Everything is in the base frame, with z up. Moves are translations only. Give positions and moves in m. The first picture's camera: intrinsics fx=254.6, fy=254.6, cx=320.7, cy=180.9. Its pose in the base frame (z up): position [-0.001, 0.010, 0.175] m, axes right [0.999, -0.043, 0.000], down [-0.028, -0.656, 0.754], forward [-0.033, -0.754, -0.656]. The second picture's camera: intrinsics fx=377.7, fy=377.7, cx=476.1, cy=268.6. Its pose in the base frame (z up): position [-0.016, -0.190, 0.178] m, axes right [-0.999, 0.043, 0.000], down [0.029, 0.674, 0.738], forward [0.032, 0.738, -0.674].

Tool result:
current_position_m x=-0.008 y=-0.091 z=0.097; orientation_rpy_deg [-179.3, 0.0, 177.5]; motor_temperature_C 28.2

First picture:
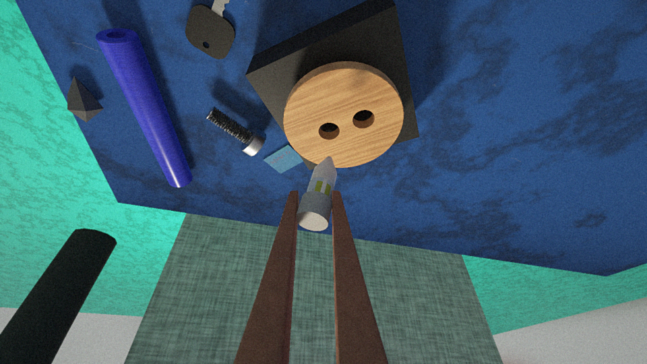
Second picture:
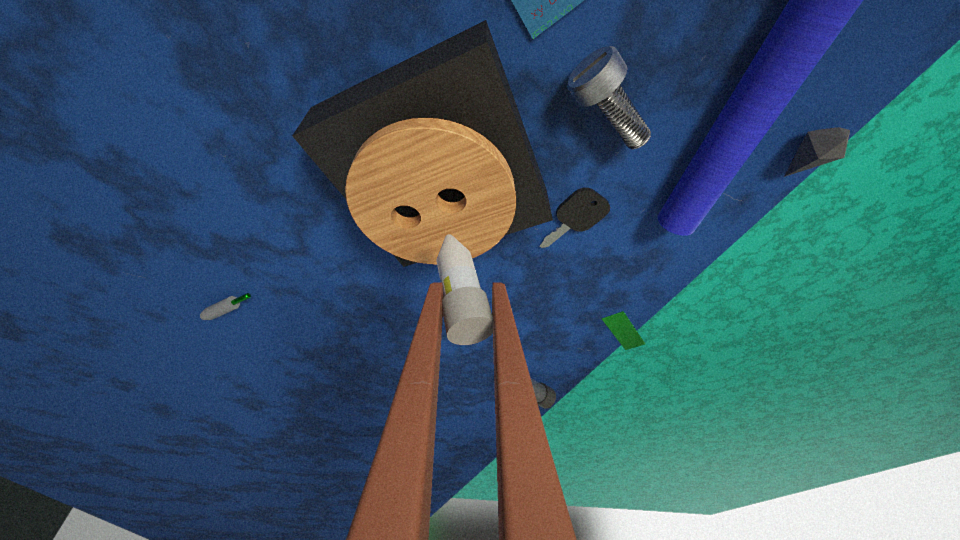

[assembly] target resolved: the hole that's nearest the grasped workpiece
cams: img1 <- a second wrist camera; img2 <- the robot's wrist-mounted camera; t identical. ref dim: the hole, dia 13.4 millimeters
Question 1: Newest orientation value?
[-179.3, 0.0, 177.5]
